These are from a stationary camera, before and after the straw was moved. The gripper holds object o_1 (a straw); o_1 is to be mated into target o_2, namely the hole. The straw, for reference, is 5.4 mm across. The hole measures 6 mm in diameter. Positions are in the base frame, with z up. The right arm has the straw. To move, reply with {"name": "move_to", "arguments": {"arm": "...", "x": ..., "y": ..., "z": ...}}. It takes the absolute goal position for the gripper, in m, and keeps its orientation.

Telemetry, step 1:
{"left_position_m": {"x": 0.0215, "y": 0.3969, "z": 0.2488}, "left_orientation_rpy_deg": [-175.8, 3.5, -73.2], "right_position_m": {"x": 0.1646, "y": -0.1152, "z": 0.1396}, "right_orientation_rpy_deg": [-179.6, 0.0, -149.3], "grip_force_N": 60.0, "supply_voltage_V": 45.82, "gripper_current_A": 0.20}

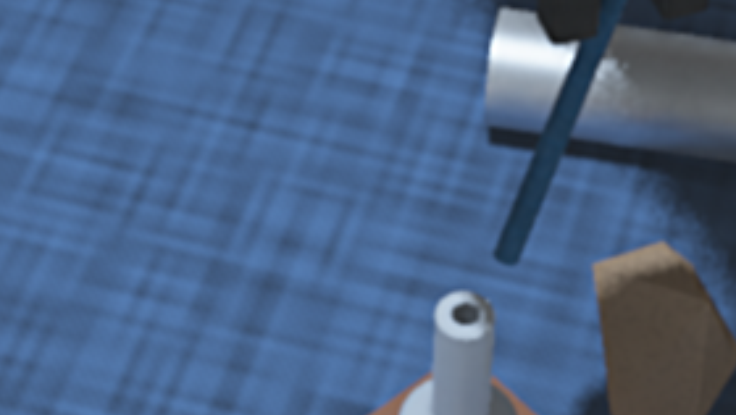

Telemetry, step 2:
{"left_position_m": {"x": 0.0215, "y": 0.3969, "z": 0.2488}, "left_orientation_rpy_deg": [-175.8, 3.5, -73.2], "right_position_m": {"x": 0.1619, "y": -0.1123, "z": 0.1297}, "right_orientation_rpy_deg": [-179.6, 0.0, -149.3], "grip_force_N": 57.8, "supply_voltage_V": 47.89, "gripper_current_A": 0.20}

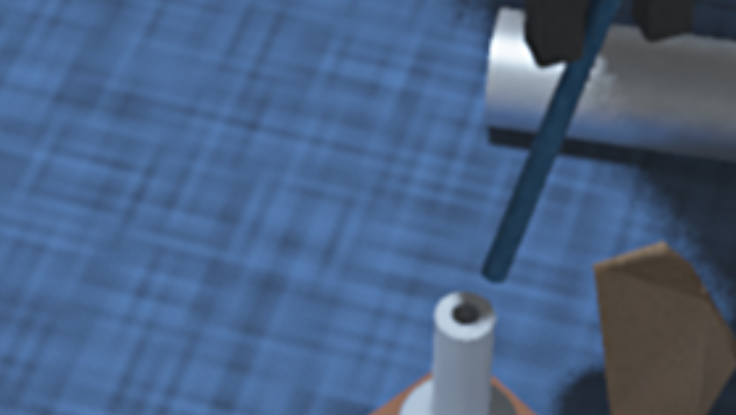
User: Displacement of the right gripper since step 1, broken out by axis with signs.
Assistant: {"x": -0.0027, "y": 0.0029, "z": -0.0099}
